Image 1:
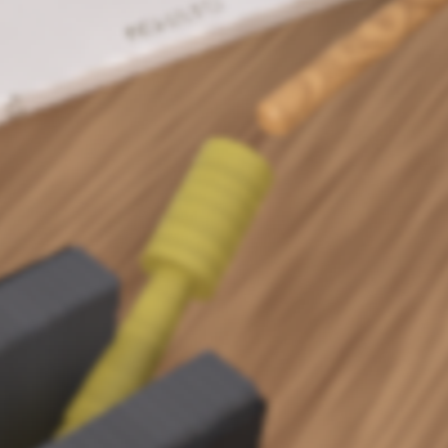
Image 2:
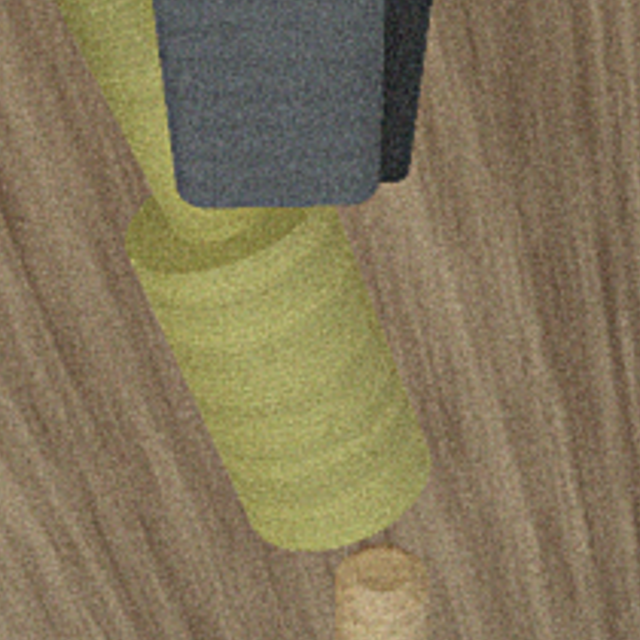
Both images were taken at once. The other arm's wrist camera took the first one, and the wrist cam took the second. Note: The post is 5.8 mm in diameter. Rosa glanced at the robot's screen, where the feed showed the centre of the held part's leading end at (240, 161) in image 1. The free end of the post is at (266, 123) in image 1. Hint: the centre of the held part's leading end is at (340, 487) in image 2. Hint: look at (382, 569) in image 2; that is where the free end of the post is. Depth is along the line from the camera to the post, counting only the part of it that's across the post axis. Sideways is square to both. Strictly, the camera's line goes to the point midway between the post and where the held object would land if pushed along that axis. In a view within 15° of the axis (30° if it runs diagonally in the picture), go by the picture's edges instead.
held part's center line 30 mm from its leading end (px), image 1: (144, 338)
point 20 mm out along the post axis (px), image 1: (167, 201)
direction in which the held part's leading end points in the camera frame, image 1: [0.36, -0.76, 0.53]
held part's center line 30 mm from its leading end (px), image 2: (157, 51)
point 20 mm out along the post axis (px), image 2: (384, 343)
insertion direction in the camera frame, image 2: [-0.01, 0.67, 0.74]
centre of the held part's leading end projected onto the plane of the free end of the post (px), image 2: (341, 572)
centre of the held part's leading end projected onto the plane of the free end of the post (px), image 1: (279, 130)

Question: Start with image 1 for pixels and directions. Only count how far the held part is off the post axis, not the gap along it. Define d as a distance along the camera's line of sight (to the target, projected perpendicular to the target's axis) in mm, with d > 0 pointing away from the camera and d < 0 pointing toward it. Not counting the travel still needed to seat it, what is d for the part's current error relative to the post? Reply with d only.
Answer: -1.5

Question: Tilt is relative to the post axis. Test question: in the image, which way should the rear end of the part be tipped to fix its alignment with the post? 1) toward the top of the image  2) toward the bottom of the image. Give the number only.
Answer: 1

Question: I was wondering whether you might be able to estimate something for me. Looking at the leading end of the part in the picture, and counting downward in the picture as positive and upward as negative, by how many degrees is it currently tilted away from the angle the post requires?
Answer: -20°
